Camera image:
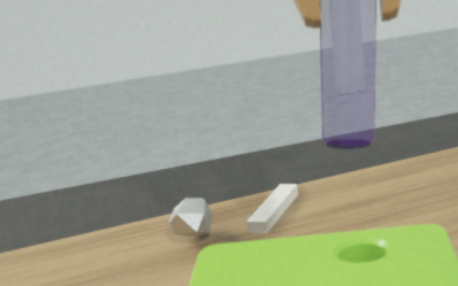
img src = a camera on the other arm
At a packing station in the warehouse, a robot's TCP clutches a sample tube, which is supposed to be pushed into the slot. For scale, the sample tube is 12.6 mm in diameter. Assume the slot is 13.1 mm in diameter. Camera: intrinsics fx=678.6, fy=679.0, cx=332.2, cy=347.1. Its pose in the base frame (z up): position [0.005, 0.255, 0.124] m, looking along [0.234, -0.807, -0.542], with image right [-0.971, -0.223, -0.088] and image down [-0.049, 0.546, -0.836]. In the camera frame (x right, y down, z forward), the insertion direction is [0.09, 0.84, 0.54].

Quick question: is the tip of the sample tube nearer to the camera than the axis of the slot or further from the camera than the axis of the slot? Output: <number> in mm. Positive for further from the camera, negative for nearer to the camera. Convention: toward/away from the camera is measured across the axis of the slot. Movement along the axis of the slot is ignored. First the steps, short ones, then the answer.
Leading end at (348, 143), slot at (362, 249)
Gap along the axis ≈ 29.1 mm
Pushed straight in, it lands at (356, 254)
Its miss has a component of 3.9 px nearer to the camera
Scale that way ≈ 1.61 px/mm
Offset = 3.9 / 1.61 = 2.4 mm
Final answer: -2.4

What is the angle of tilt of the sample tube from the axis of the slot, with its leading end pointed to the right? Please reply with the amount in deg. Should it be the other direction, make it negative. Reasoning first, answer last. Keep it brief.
Leading end at (348, 143)
30 mm back along its center line: (347, 3)
If it were straight, that would be at (338, 5)
The difference has a component of 9.9 px to the right
At about 4.6 px/mm, that's 9.9 / 4.6 = 2.2 mm
Its rear end leans asin(2.2 / 30) = 4° that way, so its leading end points to the left
Final answer: -4

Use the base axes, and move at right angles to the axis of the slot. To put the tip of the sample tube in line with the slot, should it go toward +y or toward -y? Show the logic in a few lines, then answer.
Move to the right ≈ 1.5 mm, along [-0.98, -0.22, 0.00]
Move further from the camera ≈ 2.4 mm, along [0.22, -0.98, 0.00]
y: 1.5 × -0.22 + 2.4 × -0.98 = -2.7 mm
Final answer: -y

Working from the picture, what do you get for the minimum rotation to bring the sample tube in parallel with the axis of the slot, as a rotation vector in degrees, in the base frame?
[-5, 3, 0]

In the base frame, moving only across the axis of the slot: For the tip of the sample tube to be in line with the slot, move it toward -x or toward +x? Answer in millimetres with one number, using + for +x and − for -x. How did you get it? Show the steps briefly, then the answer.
Move to the right ≈ 1.5 mm, along [-0.98, -0.22, 0.00]
Move further from the camera ≈ 2.4 mm, along [0.22, -0.98, 0.00]
x: 1.5 × -0.98 + 2.4 × 0.22 = -0.9 mm
Final answer: -0.9

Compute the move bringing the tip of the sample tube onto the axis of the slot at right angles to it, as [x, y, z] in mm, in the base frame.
[-0.9, -2.7, 0.0]

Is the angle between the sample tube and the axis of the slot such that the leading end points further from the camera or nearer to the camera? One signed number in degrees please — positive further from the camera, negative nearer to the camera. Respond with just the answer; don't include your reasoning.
-4

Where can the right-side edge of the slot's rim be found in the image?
(386, 247)

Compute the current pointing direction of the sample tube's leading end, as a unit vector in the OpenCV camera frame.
[0.02, 0.88, 0.48]

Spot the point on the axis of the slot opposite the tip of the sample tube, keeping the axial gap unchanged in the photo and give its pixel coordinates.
(354, 140)
